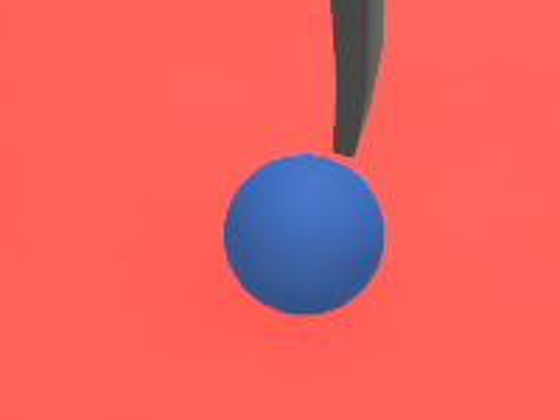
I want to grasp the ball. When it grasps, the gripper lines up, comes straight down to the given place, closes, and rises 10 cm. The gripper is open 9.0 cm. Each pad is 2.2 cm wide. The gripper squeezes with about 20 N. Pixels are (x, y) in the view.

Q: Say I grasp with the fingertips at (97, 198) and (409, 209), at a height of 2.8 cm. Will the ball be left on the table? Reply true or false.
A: false
